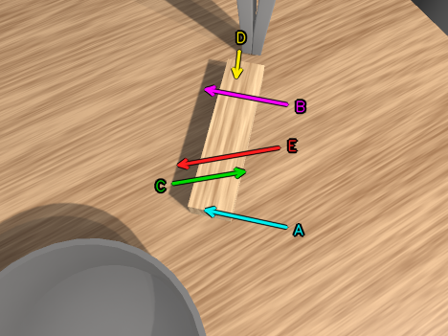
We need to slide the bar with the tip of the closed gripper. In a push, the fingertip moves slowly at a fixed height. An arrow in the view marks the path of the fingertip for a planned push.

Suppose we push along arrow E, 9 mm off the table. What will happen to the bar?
It slides, and turns clockwise by about 40° (seen from above).
